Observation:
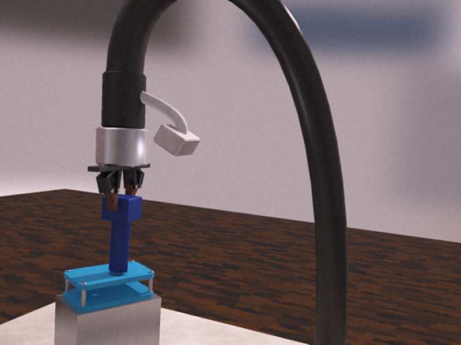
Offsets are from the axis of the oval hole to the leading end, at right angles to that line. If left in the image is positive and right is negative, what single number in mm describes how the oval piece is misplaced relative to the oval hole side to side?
-3.4 mm
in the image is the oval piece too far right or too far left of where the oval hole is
too far right
